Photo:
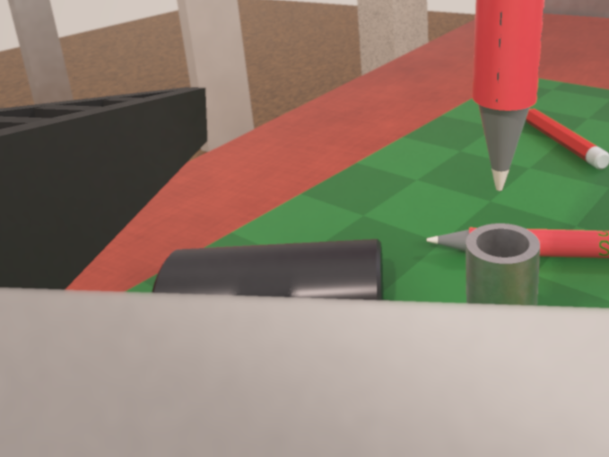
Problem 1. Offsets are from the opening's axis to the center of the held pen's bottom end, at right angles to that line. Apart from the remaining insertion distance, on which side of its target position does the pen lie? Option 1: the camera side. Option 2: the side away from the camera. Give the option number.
1
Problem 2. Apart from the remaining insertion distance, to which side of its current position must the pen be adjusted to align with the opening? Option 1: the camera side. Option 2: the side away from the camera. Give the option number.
2
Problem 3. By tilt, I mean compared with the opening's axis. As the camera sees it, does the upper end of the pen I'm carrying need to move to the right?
No
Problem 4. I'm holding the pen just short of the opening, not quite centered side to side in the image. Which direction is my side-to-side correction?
Rightward.
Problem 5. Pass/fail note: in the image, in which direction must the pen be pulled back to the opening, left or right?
Right
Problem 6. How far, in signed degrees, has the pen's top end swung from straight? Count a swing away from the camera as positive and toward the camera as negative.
-2°
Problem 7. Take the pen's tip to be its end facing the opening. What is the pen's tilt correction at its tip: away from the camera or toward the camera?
The tip needs 2° toward the camera.
